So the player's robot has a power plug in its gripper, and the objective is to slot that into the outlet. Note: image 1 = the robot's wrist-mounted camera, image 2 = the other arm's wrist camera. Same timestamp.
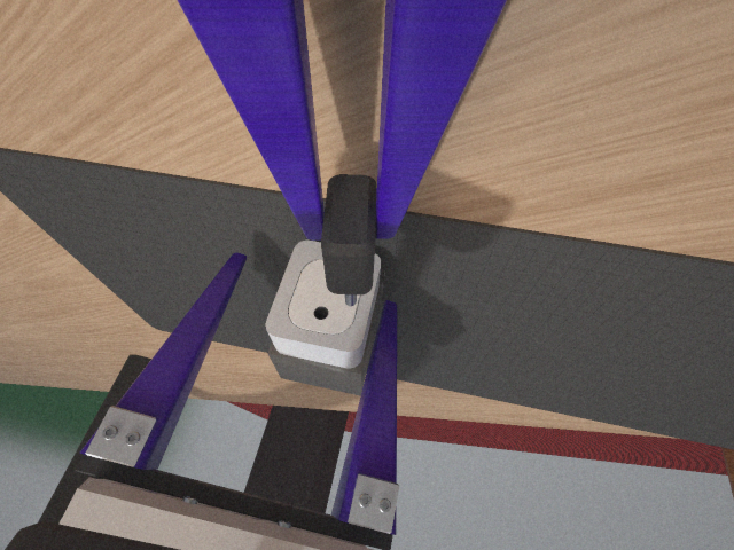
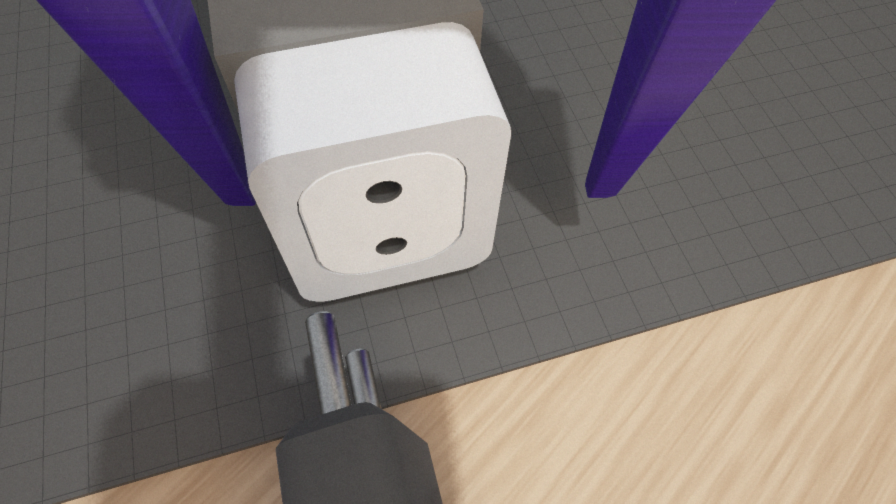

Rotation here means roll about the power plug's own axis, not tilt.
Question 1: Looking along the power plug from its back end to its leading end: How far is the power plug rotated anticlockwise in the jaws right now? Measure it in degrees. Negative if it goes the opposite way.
-4

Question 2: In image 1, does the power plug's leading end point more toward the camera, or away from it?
Away

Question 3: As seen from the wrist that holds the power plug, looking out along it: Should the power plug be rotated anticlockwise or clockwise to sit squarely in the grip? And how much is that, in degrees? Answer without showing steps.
4 degrees anticlockwise

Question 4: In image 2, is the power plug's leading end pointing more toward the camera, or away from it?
Away

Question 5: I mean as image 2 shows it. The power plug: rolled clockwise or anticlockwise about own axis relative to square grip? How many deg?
4 degrees clockwise
